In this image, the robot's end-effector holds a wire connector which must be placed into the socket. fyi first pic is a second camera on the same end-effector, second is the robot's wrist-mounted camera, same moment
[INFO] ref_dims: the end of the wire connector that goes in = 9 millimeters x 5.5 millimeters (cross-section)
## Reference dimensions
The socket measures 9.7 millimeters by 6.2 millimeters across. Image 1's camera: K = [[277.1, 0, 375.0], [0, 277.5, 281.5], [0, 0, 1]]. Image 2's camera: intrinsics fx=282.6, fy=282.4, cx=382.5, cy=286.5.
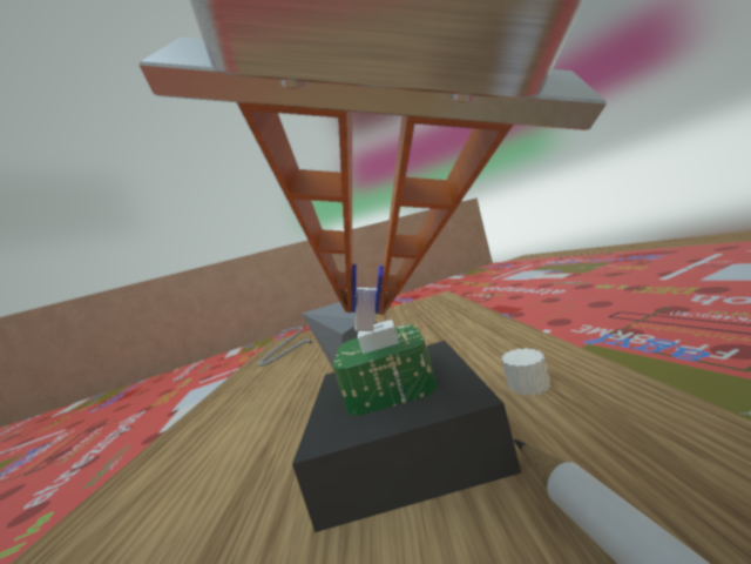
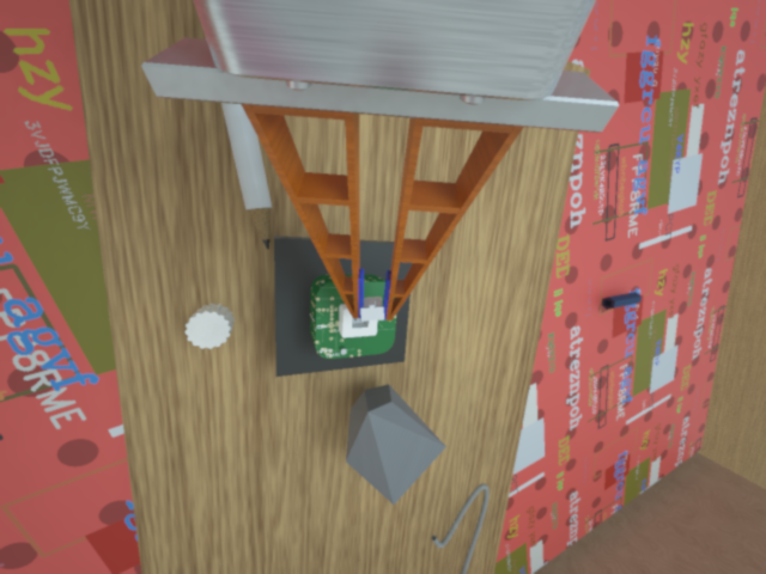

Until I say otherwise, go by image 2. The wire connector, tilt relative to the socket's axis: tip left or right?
Right
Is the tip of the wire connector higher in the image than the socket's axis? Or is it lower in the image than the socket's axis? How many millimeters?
12.2 mm higher
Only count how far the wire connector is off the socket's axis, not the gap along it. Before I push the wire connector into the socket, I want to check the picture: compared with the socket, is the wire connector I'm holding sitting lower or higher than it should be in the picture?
higher
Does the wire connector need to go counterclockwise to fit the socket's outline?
No
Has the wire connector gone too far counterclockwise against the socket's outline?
Yes
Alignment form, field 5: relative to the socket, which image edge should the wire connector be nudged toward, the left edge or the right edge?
Left edge
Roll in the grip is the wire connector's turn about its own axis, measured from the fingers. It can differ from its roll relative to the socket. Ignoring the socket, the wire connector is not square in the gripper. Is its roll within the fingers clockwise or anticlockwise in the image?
Anticlockwise
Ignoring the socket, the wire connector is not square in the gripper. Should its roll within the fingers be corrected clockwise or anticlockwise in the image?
Clockwise
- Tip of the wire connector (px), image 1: (363, 329)
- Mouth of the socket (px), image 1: (375, 327)
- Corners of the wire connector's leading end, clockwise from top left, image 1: (354, 328), (372, 328), (373, 331), (355, 331)
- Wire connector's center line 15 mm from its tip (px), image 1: (365, 300)
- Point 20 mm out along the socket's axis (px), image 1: (365, 292)
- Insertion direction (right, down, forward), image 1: [0.27, 0.96, 0.09]
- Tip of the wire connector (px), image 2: (373, 301)
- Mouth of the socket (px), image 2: (360, 322)
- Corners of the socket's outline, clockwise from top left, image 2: (352, 317), (369, 316), (368, 327), (351, 328)
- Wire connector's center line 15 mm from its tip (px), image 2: (372, 310)
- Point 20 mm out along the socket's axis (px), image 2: (372, 336)
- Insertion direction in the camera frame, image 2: [-0.35, -0.21, 0.91]
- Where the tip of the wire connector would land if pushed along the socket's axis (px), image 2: (371, 300)
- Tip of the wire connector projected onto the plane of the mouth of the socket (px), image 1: (366, 336)
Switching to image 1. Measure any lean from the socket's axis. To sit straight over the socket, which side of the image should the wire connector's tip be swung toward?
Right
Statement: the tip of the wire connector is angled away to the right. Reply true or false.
false
